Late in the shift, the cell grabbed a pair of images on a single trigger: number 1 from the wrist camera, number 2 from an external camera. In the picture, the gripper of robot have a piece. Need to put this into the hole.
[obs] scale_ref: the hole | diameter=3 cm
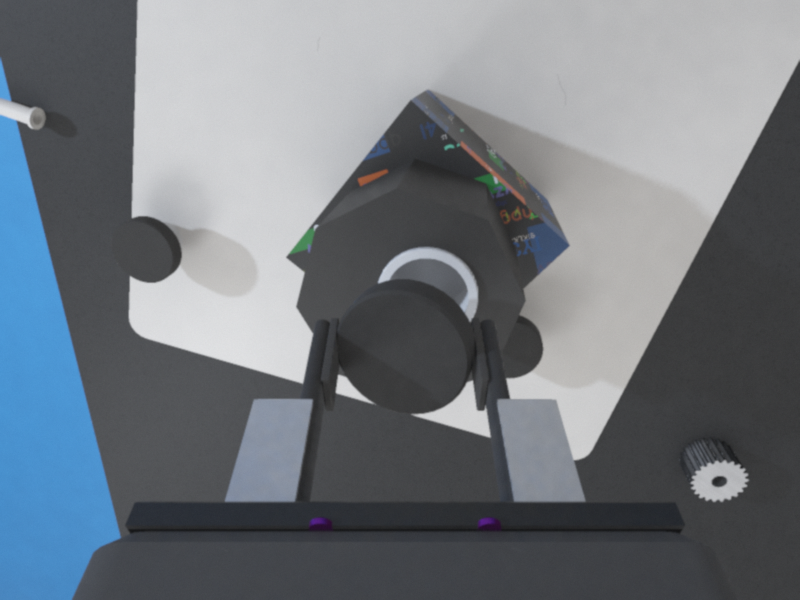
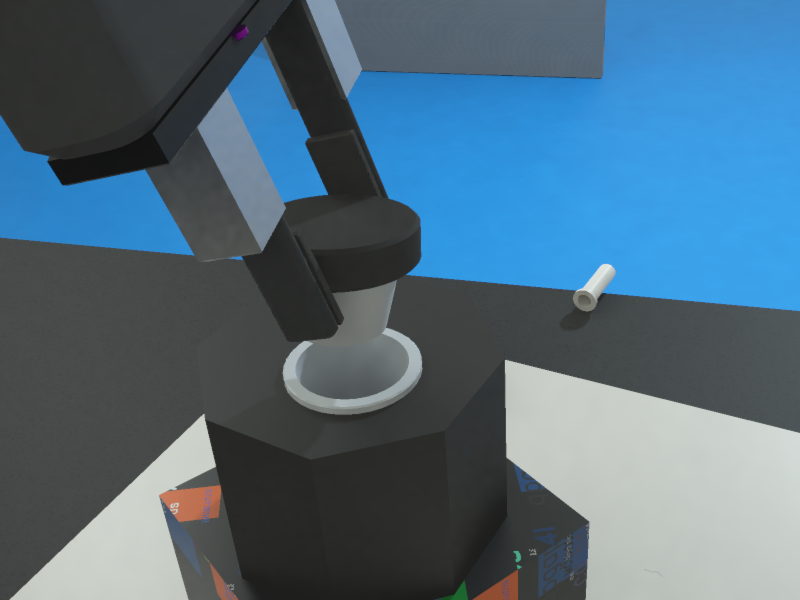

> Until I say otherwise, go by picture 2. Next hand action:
Tilt the piece's rear end 3 deg to the left and 8 deg toward the viewer, pivoting on its leading end. Shift the piece 1.5 mm to the right and 0.6 mm toward the viewer. Then push it straight in.
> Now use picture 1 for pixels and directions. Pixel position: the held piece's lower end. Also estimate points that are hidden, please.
[423, 316]
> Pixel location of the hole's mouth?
[426, 297]
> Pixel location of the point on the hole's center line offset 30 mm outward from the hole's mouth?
[418, 336]
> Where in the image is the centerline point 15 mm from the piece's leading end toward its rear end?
[412, 335]
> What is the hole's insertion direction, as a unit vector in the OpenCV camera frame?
[0.12, -0.42, 0.90]
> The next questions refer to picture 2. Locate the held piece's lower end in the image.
[341, 325]
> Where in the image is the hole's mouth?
[352, 363]
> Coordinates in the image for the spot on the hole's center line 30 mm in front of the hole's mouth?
[340, 265]
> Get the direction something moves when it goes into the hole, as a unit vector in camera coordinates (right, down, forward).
[0.07, 0.84, 0.54]
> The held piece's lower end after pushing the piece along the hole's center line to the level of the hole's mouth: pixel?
[346, 362]
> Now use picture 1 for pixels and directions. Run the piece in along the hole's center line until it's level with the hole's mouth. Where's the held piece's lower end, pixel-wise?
[426, 301]
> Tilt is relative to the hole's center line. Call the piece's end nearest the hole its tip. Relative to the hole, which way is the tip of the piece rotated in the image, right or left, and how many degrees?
Right, 9 degrees
